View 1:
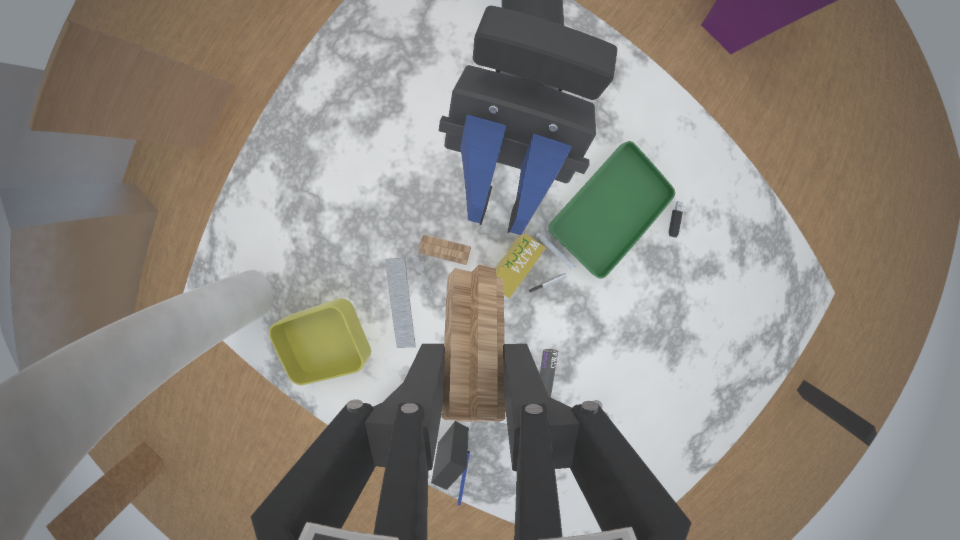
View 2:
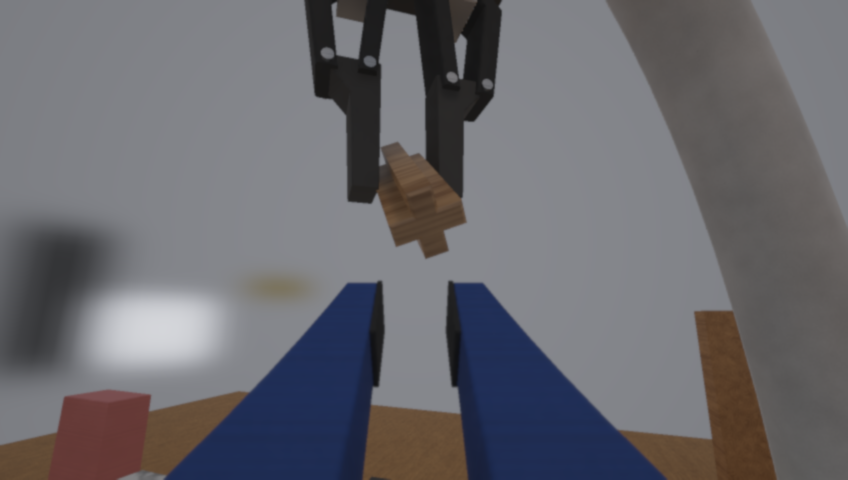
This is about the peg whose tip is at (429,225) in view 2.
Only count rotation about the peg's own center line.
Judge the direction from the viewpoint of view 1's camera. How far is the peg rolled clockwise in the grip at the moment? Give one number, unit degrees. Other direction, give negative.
26
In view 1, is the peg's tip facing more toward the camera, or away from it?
away
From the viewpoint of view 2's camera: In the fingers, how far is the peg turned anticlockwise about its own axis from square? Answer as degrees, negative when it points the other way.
26
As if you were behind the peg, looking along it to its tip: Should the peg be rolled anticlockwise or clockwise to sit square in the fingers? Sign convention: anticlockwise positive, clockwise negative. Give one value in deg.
26
